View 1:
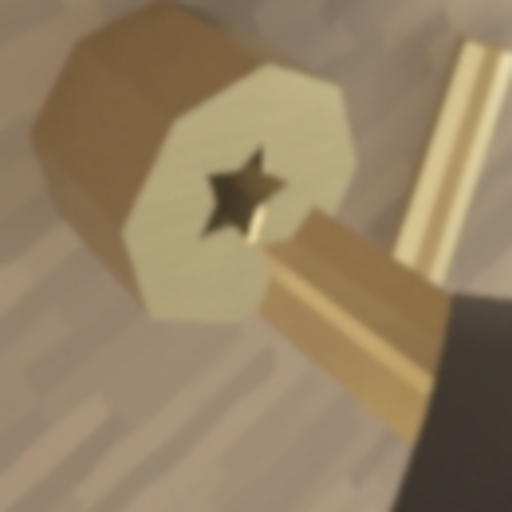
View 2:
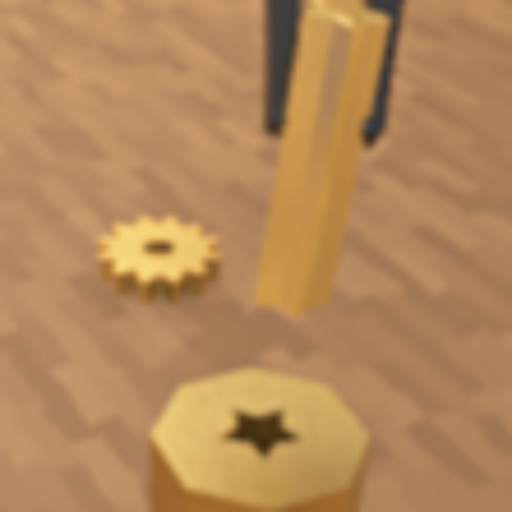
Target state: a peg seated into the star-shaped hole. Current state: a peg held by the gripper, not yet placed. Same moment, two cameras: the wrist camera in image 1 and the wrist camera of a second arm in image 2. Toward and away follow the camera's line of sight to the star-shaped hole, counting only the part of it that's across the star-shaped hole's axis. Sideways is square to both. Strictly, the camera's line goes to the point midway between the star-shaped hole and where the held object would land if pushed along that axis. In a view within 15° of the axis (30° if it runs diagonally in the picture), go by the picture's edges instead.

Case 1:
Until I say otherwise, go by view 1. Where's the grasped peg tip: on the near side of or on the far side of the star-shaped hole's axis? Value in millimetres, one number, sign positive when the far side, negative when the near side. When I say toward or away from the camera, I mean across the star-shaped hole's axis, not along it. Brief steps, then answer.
View 1: tip at (296, 262), star-shaped hole at (243, 196)
View 2: tip at (289, 300), star-shaped hole at (261, 429)
Let g be the gap along the axis, d the offset away from view 1's camera, and s the offset downward in view 1
s ≈ 2.4 mm
In view 1 it looks 12.7 mm out along the axis: 0.69 g + 0.72 d - 0.01 s = 12.7
In view 2 it looks 28.9 mm out along the axis: 0.77 g - 0.52 d + 0.37 s = 28.9
Solving: g = 29.3 mm, d = -10.4 mm
Answer: -10.4
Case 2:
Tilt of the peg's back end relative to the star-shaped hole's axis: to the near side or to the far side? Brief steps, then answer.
If it were straight, the peg would be seen about 48° from end-on
It's seen about 43° from end-on
Its back end leans 48 - 43 = 5° to the near side, so its tip points to the far side
Answer: near side
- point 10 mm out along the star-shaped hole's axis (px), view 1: (273, 221)
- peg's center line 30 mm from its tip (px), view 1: (419, 353)
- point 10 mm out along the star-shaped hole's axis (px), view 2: (263, 395)
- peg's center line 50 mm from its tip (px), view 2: (329, 89)
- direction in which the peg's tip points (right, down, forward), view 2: [-0.11, 0.84, 0.52]
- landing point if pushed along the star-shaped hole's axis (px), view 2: (280, 404)
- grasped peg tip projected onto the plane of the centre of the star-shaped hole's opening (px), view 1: (201, 180)
